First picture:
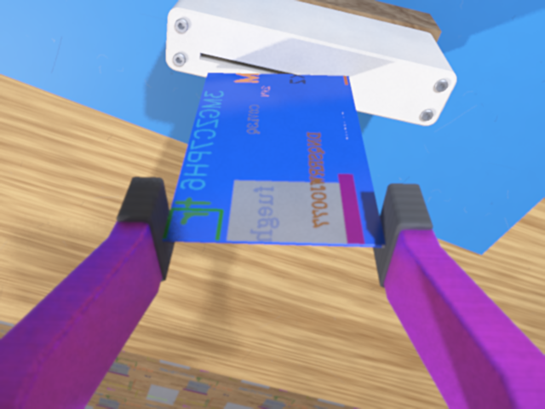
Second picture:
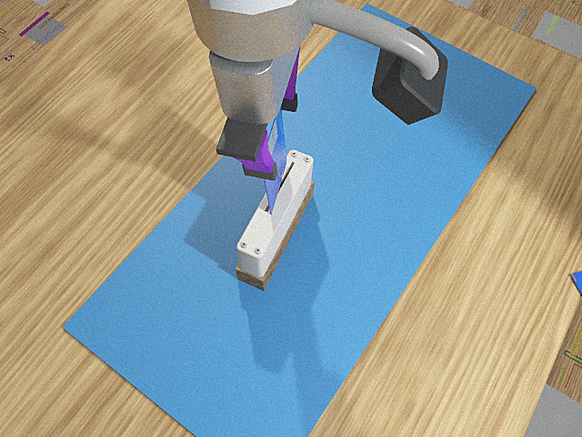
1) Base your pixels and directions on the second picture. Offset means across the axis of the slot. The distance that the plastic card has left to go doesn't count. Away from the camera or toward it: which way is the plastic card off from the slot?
toward

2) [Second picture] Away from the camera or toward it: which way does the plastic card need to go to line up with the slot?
away

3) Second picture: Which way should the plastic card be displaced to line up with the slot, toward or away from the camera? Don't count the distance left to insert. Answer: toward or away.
away

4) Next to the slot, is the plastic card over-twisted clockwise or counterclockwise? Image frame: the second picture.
counterclockwise

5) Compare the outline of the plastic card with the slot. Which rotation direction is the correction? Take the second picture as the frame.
Clockwise

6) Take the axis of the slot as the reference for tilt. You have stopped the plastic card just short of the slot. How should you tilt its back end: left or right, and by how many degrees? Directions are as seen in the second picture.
Right, 4°

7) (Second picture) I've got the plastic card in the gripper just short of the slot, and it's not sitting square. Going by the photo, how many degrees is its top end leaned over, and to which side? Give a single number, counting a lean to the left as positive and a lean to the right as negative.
4°

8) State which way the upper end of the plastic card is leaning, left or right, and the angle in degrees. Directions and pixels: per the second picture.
Left, 4 degrees

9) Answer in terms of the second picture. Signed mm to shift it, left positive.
-1.0 mm

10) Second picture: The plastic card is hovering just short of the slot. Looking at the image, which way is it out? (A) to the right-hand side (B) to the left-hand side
B

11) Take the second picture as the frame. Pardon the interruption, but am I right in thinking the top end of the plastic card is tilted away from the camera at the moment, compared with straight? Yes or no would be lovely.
No

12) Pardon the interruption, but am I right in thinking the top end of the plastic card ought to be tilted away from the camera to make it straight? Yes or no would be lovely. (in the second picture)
Yes

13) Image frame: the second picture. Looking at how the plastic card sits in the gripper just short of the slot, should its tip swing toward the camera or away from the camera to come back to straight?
Its tip should swing 2° toward the camera.
